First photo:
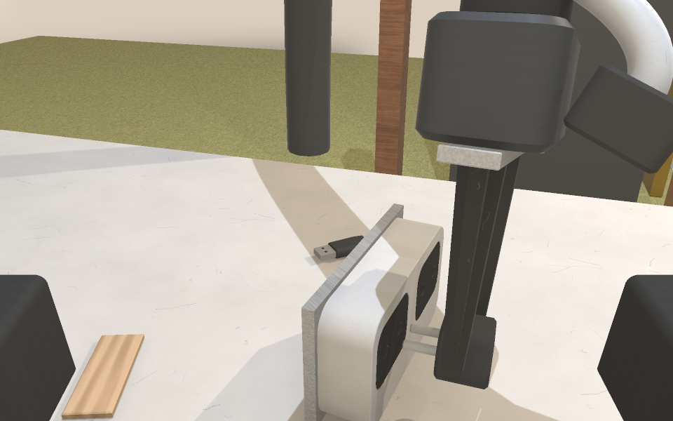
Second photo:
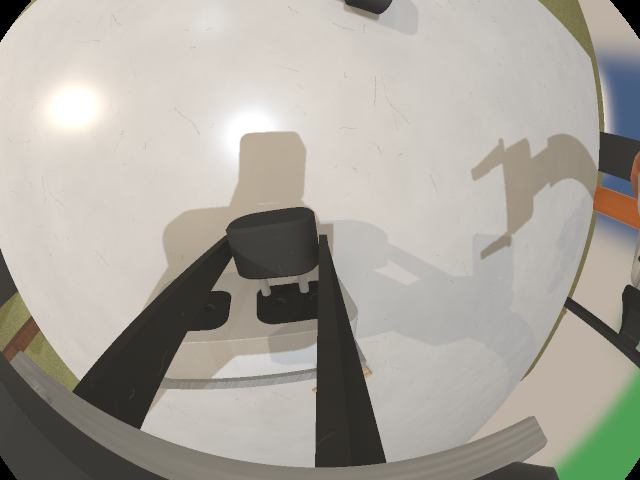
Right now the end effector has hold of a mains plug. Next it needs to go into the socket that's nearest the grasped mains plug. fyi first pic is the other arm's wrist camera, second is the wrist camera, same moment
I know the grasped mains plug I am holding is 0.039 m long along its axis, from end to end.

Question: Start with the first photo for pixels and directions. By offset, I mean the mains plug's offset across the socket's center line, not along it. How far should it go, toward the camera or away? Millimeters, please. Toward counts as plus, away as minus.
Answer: +4.7 mm
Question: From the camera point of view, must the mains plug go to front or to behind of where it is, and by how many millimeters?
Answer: To front, 4.7 mm
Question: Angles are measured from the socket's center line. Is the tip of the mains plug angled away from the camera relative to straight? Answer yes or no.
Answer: no
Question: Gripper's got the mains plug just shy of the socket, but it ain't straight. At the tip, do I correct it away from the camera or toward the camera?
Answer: Away
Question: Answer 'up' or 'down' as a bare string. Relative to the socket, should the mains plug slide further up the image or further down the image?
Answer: down
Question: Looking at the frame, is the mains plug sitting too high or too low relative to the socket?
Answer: Too high
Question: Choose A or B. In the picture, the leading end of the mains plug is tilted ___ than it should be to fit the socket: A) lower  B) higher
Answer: A
